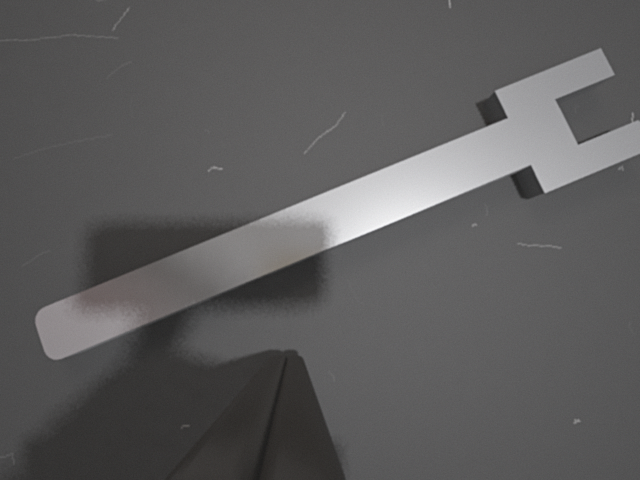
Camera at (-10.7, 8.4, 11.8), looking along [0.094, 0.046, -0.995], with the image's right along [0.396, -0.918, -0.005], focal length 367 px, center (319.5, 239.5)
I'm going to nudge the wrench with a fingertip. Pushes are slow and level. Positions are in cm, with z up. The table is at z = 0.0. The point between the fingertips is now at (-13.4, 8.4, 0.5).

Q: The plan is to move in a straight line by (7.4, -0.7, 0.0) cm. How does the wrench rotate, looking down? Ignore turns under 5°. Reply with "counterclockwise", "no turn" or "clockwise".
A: no turn

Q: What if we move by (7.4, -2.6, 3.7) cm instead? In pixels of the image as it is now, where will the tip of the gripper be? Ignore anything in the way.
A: (522, 126)

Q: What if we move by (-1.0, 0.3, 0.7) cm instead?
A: (260, 398)
